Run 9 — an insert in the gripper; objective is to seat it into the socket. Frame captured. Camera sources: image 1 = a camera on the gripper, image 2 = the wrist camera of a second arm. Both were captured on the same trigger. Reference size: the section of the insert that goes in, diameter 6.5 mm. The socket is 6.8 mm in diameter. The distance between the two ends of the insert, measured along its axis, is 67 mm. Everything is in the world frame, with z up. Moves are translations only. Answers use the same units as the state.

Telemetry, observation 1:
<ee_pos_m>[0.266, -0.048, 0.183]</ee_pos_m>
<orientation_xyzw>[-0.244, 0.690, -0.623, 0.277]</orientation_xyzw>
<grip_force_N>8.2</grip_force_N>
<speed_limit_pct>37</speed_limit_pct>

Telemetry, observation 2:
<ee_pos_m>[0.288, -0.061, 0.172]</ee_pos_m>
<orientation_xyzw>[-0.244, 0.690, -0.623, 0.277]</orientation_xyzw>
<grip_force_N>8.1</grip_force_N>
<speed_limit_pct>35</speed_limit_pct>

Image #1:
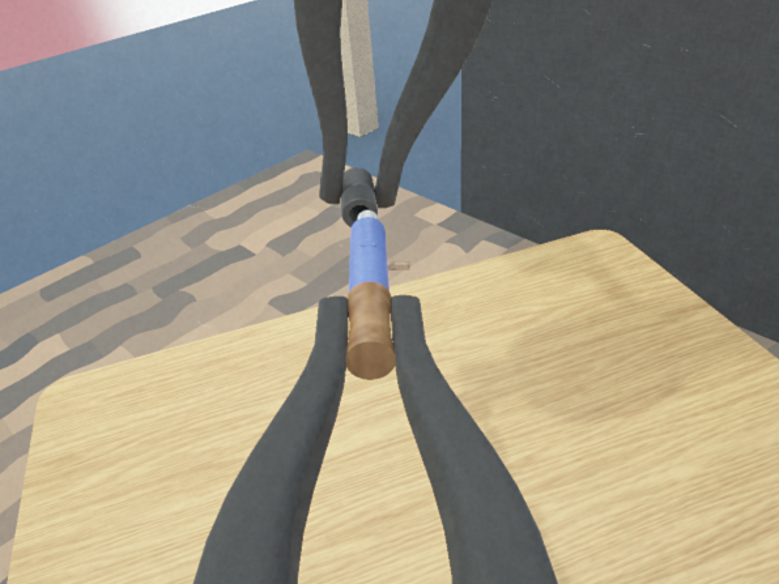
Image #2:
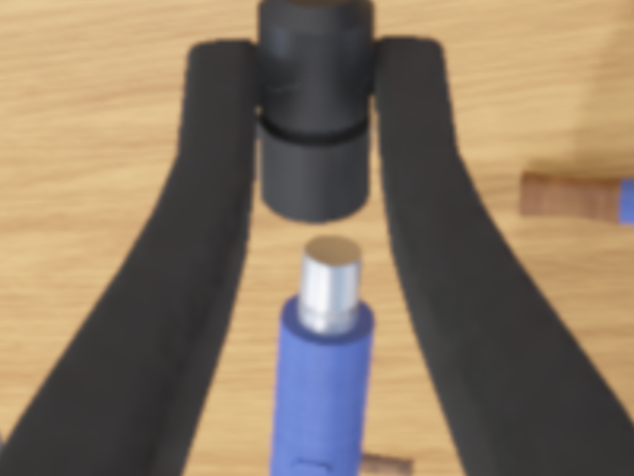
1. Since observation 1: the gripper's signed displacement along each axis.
[0.022, -0.013, -0.011]
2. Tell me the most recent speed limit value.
35%
